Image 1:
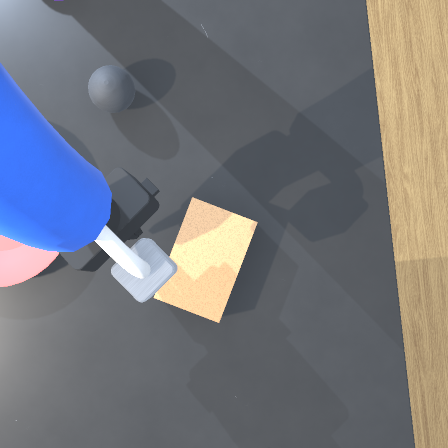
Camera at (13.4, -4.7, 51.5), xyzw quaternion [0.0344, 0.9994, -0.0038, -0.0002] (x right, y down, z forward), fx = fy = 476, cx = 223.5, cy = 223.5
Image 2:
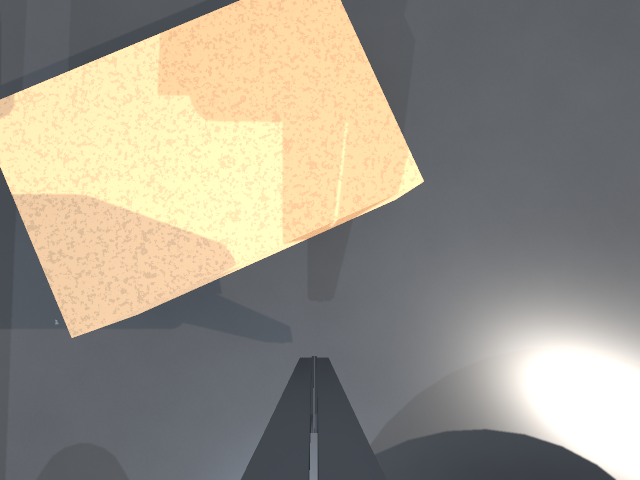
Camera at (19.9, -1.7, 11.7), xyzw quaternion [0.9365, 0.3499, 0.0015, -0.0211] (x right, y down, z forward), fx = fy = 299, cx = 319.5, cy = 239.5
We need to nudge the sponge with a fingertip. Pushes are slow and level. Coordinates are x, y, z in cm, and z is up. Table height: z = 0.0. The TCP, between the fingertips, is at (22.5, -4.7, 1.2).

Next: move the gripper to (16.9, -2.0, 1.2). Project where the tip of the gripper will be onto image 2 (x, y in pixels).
(244, 202)

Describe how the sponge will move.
It slides along with almost no turn.
